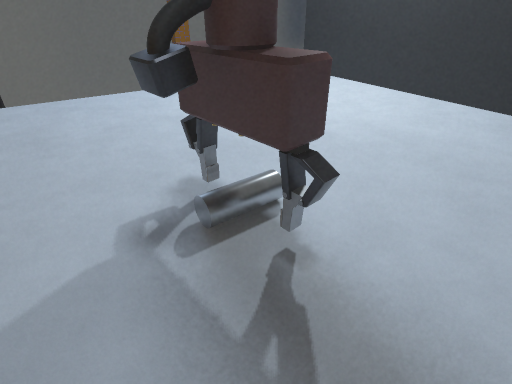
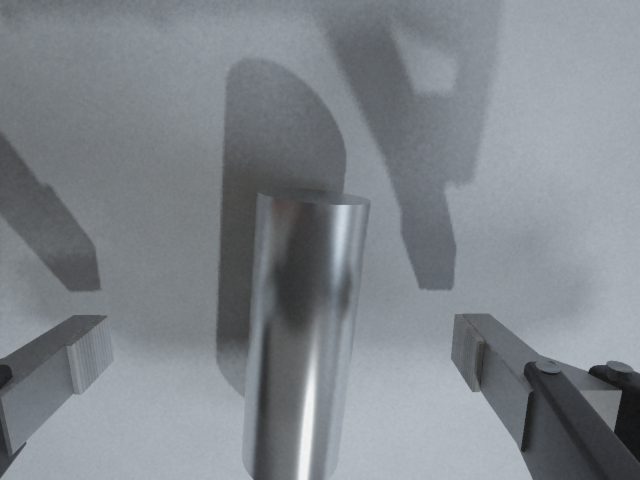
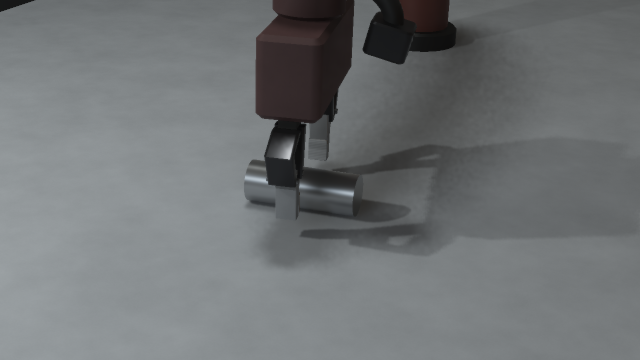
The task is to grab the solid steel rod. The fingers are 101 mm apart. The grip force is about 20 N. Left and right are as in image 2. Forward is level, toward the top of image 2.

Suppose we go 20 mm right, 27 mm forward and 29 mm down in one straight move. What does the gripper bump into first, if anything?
The table
